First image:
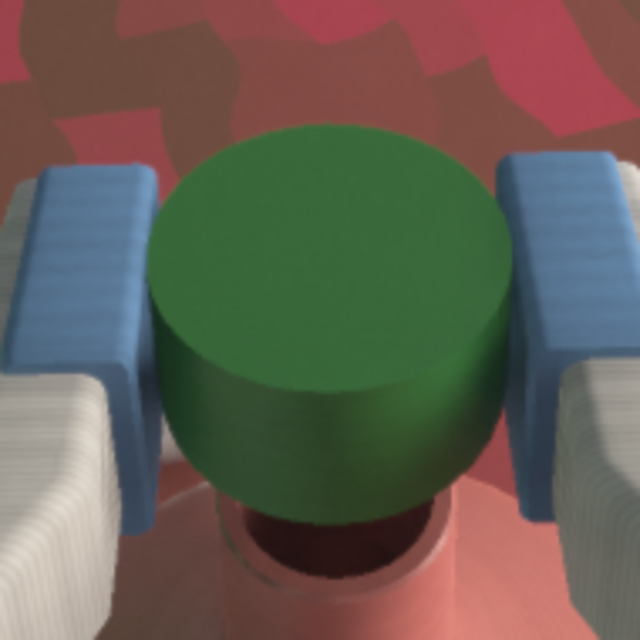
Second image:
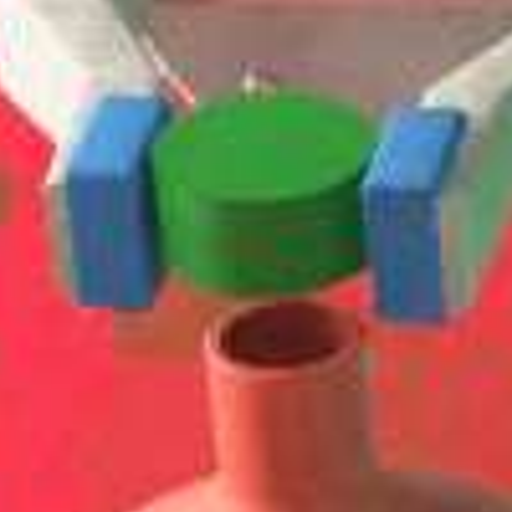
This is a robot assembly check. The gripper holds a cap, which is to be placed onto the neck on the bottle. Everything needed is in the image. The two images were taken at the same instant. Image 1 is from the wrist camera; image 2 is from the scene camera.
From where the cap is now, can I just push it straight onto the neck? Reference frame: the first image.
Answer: Yes. It's lined up and straight, so guide it straight on.
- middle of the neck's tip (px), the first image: x=335, y=487
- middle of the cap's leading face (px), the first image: x=332, y=373
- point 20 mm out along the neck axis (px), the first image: x=330, y=294
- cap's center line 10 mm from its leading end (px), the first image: x=329, y=270
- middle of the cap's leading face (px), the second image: x=275, y=244
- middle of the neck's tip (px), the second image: x=286, y=335
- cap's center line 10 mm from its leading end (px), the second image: x=267, y=165
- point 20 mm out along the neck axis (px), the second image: x=269, y=177
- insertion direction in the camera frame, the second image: [0.00, 0.82, 0.57]
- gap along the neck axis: 11.8 mm
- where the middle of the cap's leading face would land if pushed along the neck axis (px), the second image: x=285, y=337
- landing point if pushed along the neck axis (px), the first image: x=335, y=482
